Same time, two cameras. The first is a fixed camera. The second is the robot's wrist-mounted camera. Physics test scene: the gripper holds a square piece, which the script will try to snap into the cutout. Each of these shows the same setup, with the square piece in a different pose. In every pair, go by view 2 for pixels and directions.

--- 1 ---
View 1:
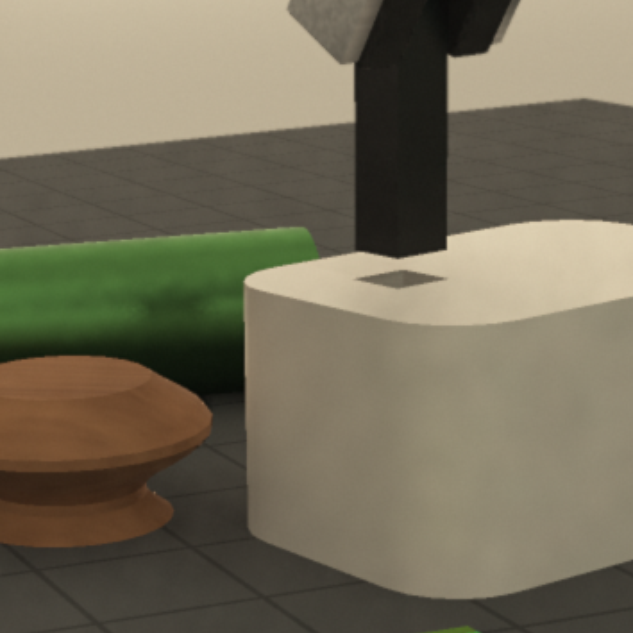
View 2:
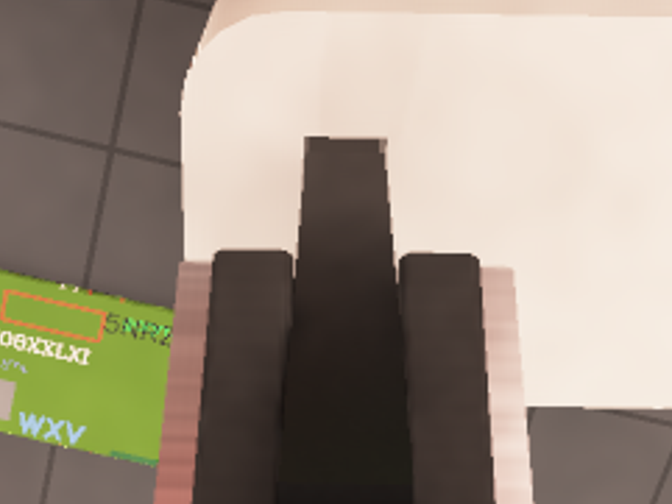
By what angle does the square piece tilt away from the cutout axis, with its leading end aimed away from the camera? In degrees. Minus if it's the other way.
0.0

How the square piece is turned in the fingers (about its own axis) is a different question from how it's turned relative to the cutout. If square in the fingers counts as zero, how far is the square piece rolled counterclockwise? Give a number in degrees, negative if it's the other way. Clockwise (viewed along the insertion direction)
0.0

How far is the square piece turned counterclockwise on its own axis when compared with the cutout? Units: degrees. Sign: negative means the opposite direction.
0.0

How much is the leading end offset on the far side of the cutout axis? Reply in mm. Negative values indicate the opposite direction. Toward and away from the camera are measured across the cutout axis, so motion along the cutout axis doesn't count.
0

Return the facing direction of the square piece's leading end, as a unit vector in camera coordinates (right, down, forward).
[0.02, -0.37, 0.93]

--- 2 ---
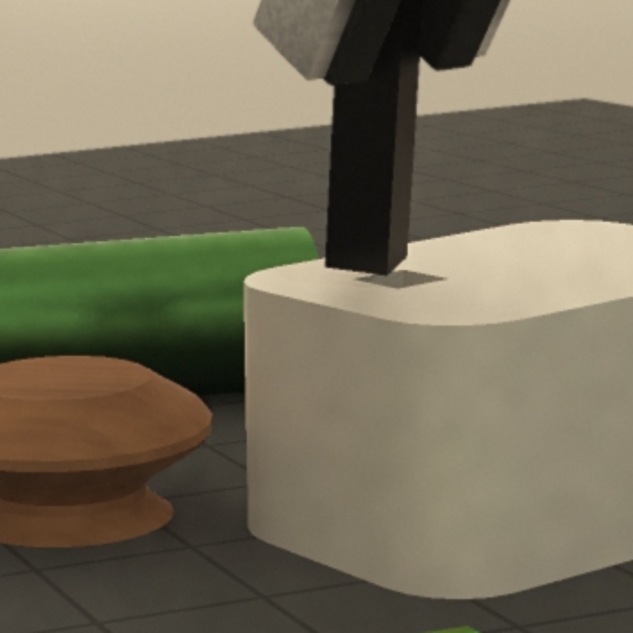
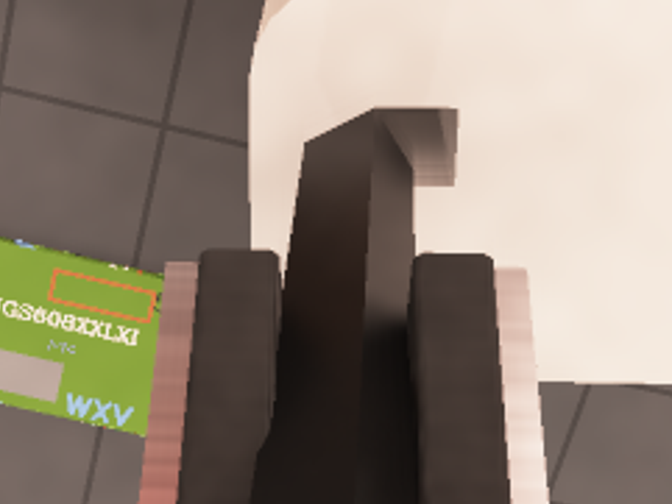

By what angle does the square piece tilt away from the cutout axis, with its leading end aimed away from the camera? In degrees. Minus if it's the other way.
-7.2

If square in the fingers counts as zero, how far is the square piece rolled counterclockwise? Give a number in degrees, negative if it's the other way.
31.1

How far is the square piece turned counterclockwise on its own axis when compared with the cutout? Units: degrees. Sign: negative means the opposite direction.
30.9

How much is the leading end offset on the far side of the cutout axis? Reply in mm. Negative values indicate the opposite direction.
-1

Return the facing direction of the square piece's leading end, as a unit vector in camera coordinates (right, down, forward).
[0.06, -0.49, 0.87]

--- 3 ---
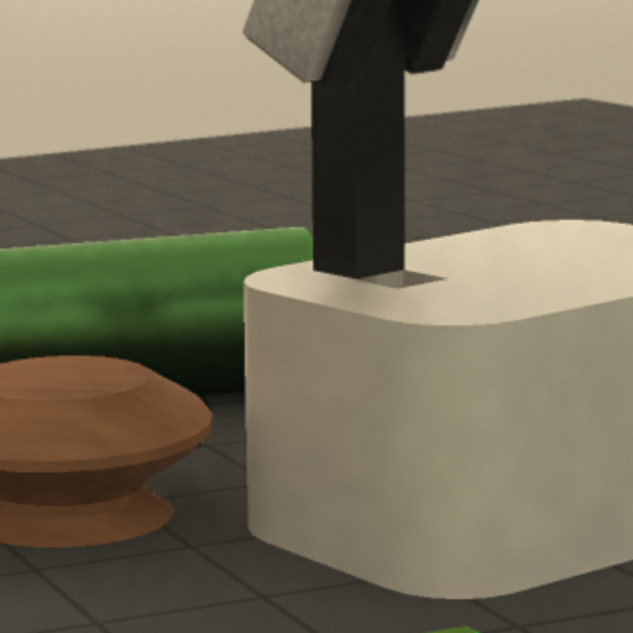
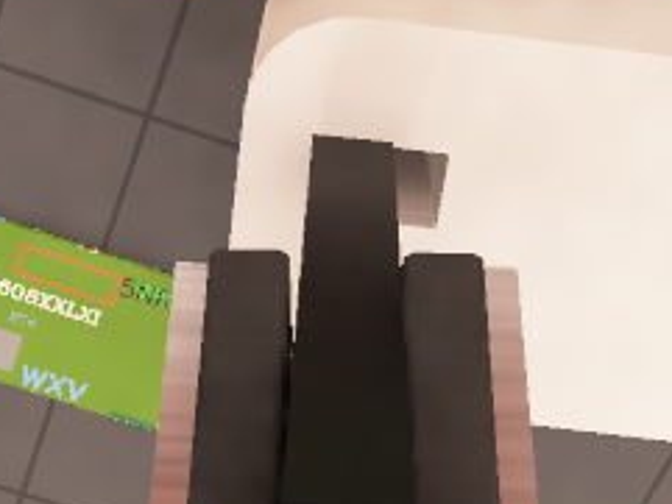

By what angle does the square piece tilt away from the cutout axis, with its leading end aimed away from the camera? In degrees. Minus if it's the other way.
0.0

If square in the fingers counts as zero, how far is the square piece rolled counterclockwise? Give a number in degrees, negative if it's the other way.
-5.1

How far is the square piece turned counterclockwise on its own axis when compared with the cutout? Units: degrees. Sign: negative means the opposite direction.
1.4

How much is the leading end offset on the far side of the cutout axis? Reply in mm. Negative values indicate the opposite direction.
-3

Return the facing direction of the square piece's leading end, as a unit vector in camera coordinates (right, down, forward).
[0.03, -0.42, 0.91]

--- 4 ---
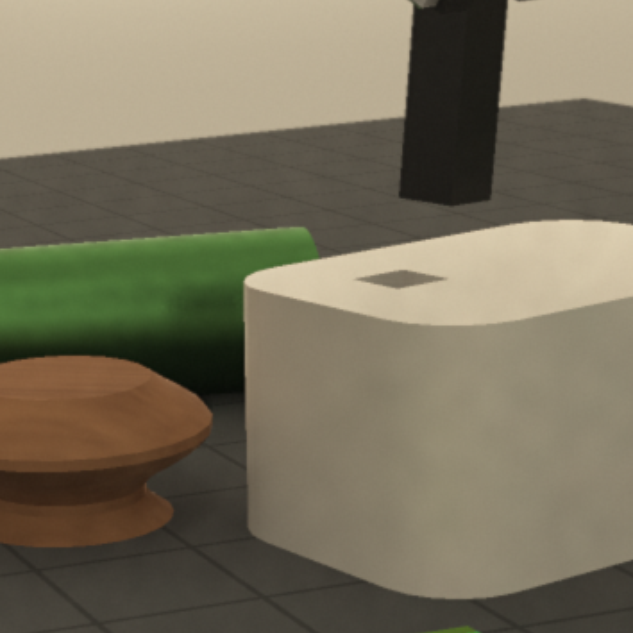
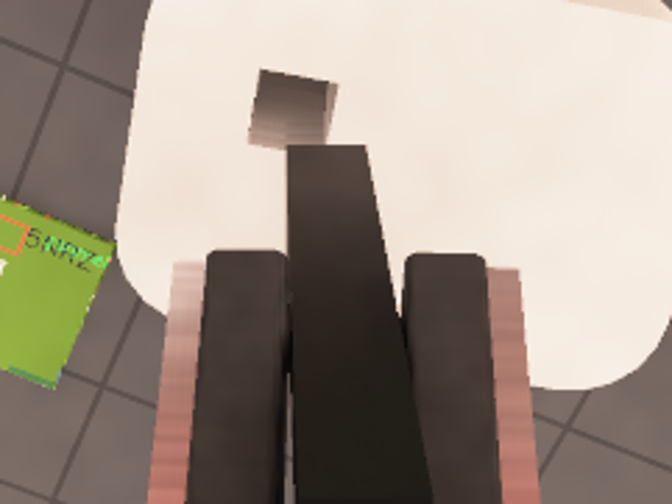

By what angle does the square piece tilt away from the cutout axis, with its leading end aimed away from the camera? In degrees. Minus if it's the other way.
-2.7

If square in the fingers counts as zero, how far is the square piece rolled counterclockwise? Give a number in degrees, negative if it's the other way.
-0.1

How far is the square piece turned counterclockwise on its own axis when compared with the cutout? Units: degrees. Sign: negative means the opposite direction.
10.1

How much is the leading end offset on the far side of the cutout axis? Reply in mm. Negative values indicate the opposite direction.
4

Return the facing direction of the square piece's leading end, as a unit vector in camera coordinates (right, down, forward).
[-0.04, -0.40, 0.92]
